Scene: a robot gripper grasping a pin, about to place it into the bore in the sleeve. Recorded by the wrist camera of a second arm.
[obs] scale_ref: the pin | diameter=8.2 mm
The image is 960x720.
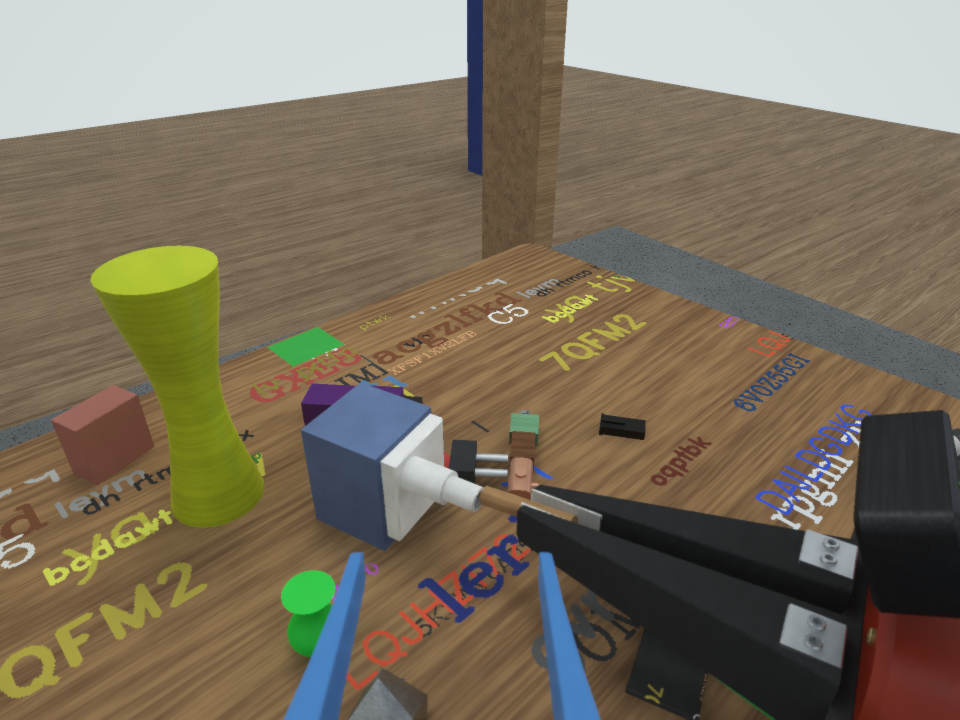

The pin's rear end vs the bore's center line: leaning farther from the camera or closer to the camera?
Closer

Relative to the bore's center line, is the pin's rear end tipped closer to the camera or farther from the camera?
Closer

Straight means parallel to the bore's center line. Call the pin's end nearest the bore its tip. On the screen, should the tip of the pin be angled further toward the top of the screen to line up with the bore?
Yes

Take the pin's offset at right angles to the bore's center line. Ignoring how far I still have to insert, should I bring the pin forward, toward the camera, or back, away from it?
I should bring it forward.

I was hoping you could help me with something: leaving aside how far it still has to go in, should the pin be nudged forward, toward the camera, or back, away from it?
forward
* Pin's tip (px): [484, 495]
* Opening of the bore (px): [478, 500]
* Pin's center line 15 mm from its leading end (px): [514, 505]
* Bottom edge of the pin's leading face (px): [481, 504]
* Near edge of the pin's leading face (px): [480, 493]
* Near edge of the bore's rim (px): [475, 498]
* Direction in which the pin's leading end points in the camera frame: [-0.83, -0.17, 0.53]
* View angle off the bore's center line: 70°

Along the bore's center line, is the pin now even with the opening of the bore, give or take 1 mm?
Yes
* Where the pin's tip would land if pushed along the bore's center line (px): [483, 494]
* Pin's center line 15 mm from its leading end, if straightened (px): [516, 507]
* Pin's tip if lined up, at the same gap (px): [480, 500]
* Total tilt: 8°
